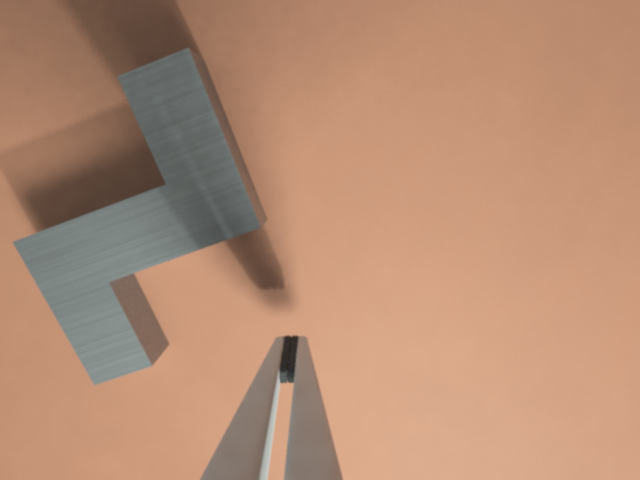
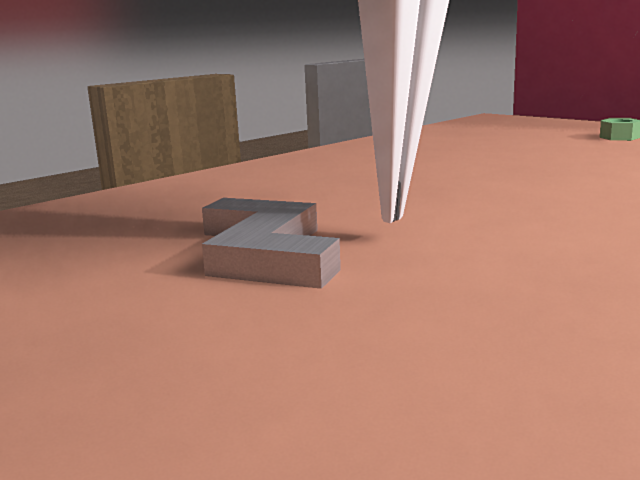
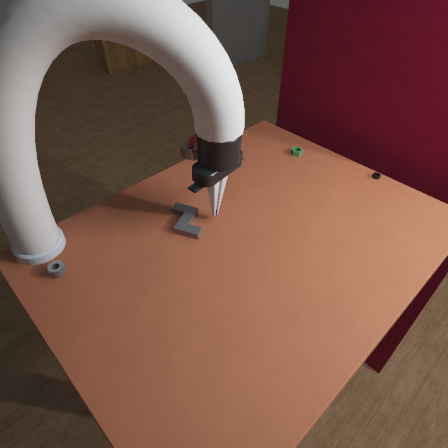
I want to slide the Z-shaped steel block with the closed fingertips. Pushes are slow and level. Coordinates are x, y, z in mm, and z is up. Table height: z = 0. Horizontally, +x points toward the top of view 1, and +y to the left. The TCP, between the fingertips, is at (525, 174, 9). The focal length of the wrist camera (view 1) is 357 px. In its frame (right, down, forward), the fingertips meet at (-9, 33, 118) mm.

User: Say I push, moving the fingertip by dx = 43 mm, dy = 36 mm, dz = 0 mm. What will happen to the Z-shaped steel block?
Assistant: It slides, and turns counterclockwise by about 20° (seen from above).

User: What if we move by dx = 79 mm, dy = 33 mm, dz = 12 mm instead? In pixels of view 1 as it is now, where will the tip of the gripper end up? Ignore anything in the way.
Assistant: (146, 72)
